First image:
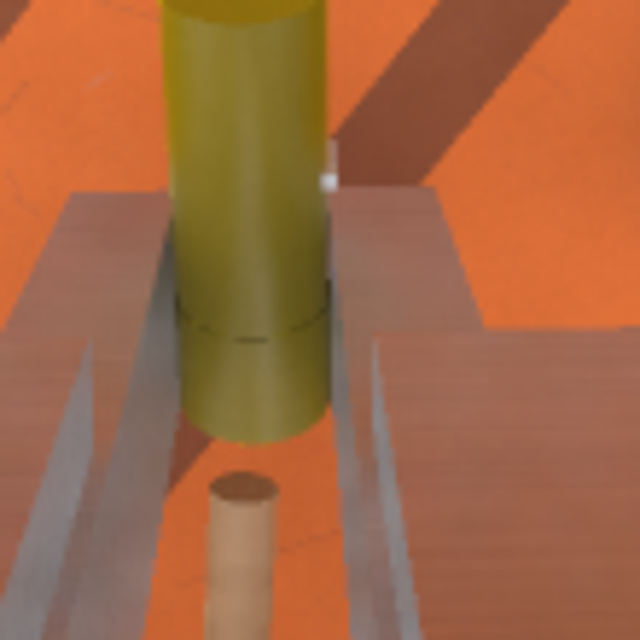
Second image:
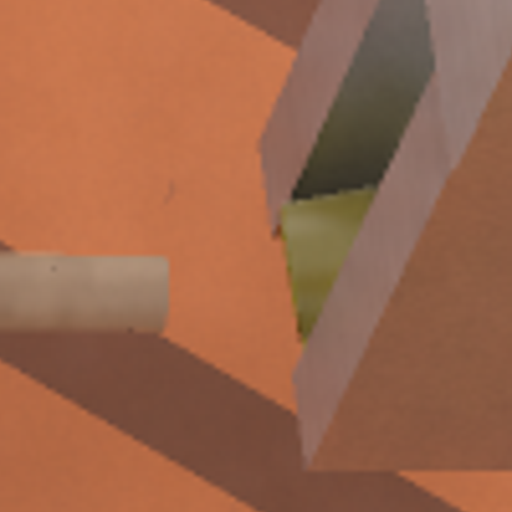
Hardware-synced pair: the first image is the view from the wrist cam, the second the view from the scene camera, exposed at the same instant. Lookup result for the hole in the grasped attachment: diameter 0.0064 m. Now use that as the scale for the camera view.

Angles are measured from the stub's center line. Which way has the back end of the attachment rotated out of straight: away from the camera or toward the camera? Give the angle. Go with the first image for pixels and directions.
Toward the camera, 16°

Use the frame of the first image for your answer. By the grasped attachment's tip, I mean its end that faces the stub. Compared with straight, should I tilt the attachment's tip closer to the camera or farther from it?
Closer to the camera.

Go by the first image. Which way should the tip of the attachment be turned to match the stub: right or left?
Left

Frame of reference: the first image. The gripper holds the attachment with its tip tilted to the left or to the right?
The tip is tilted to the right.

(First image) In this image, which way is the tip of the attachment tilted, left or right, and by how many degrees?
Right, 3 degrees

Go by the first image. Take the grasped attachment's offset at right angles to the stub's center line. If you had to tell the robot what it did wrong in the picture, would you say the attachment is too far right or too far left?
I'd say it's too far right.

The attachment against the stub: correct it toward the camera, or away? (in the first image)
away

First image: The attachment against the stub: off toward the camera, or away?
toward the camera
